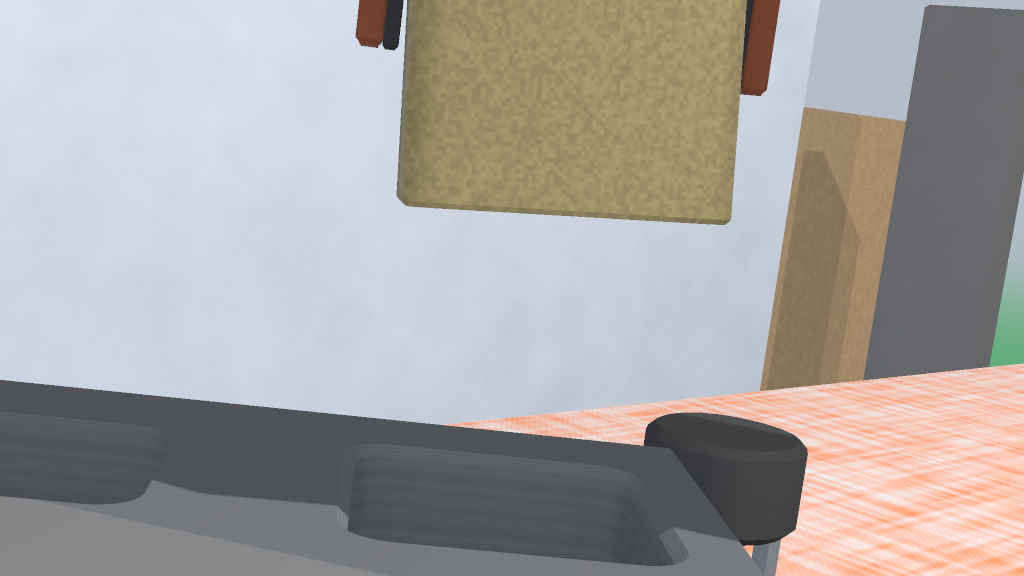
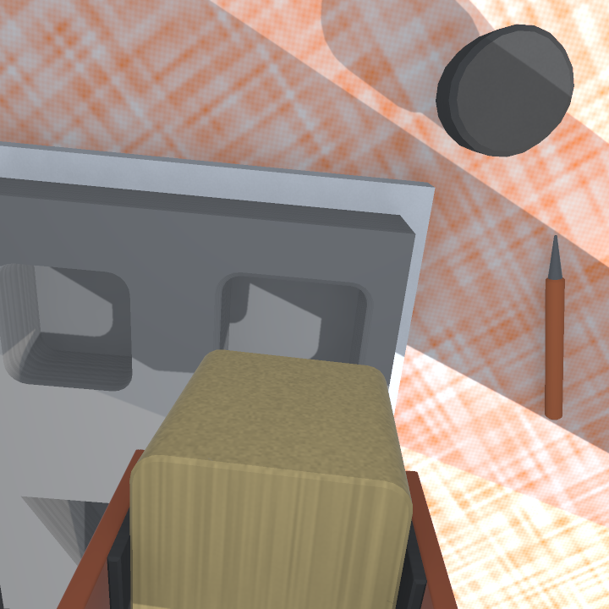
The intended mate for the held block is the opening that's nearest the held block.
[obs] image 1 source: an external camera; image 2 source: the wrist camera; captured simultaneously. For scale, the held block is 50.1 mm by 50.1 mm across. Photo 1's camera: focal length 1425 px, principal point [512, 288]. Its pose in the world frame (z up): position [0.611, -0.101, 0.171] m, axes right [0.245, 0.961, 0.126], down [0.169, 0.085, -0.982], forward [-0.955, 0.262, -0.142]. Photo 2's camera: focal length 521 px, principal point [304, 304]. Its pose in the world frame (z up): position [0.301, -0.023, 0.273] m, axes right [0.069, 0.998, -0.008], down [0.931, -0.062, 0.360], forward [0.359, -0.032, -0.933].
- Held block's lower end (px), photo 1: [551, 212]
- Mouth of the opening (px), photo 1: [504, 498]
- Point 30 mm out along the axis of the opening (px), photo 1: [526, 326]
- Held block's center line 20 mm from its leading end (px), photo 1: [558, 89]
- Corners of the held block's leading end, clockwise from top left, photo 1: [400, 200], [666, 216], [732, 225], [406, 206]
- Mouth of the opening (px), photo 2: [289, 350]
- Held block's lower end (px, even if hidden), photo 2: [287, 439]
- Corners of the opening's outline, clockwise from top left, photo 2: [221, 276], [370, 289], [351, 416], [216, 405]
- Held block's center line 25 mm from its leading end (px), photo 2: [277, 496]
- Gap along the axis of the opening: 50 mm
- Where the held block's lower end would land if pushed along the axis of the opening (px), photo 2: [292, 357]
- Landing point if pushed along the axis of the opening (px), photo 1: [512, 504]
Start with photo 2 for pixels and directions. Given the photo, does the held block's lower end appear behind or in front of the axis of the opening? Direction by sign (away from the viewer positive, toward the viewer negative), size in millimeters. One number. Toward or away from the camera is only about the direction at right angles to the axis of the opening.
+3
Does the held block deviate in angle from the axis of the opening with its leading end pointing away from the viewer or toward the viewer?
Away
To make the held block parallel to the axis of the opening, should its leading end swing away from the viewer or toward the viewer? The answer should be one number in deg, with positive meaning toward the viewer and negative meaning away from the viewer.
+4
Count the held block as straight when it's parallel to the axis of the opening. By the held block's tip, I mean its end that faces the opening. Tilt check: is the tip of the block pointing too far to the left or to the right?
right
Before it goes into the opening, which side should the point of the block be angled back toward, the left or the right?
It should be angled back toward the left.
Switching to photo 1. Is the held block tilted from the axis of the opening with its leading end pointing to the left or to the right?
Right
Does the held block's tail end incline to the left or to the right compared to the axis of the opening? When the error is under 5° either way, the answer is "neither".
neither
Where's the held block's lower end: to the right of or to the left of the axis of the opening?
Right
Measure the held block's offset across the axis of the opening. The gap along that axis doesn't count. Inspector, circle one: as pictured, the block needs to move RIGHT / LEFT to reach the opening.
Left
